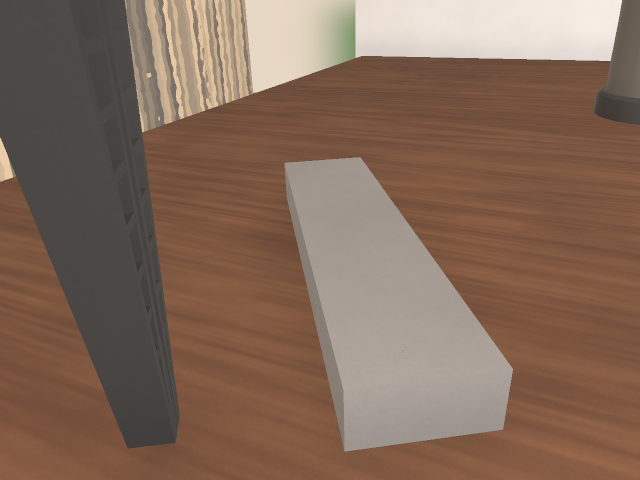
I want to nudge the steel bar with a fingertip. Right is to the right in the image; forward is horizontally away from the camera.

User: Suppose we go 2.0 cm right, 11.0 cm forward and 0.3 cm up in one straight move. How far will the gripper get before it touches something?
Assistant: All the way
